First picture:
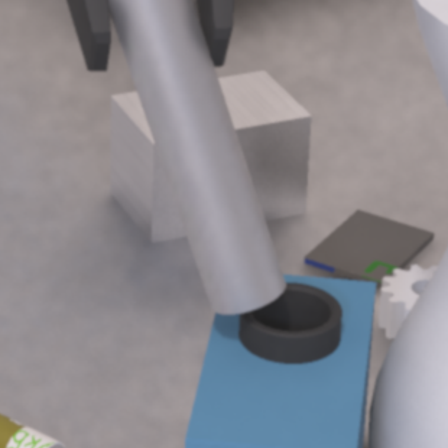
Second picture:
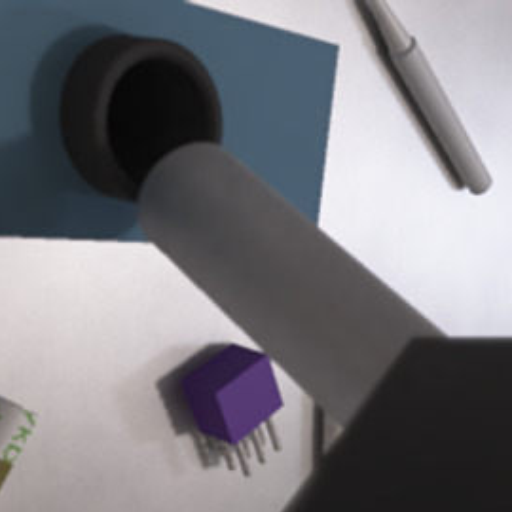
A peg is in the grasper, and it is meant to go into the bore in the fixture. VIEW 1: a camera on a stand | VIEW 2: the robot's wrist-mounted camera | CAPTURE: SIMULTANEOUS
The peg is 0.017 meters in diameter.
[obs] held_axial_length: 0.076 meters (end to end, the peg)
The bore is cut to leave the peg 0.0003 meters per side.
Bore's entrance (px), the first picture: (291, 308)
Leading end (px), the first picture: (248, 295)
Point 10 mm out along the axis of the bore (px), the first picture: (293, 268)
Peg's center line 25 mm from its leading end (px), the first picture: (214, 192)
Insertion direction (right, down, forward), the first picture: [-0.05, 0.87, 0.48]
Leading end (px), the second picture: (192, 198)
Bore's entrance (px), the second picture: (163, 125)
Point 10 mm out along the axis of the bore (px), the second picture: (212, 134)
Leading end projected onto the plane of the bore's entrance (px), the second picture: (173, 194)
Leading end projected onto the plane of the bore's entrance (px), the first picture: (247, 310)

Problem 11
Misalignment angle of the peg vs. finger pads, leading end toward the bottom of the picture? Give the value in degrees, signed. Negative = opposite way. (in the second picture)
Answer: -18

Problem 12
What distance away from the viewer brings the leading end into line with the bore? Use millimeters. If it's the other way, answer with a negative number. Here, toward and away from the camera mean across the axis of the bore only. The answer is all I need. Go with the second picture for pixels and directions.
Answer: -3.3

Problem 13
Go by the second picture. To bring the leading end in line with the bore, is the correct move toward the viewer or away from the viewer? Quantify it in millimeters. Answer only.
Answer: Toward, 3.3 mm

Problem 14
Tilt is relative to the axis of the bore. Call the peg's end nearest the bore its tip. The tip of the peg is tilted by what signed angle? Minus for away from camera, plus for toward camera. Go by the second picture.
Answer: -4°

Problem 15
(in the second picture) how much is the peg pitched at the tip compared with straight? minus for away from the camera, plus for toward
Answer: -4°

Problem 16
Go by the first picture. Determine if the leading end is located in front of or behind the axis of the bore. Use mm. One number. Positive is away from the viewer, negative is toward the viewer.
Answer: -2.0

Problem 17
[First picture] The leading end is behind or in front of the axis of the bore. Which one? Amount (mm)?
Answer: In front, 2.0 mm
